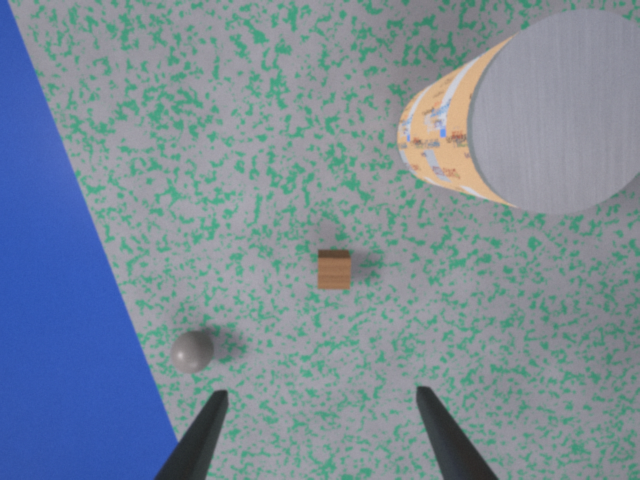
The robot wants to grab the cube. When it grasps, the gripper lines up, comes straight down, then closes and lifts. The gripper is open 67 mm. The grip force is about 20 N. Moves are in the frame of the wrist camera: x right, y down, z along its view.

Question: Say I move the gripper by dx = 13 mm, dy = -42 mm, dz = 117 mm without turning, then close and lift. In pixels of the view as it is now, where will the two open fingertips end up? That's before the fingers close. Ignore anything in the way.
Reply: [291, 260] and [388, 258]

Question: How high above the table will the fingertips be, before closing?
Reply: 16 mm

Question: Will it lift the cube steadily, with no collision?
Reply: Yes.

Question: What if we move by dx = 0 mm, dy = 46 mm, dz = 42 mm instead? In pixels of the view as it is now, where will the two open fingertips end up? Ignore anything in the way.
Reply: [251, 455] and [392, 452]

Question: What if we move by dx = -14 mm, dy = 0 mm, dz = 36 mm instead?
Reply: [219, 363] and [365, 360]

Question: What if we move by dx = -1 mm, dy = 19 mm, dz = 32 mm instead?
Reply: [245, 407] and [395, 404]

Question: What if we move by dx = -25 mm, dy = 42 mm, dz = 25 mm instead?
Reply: [184, 470] and [341, 467]
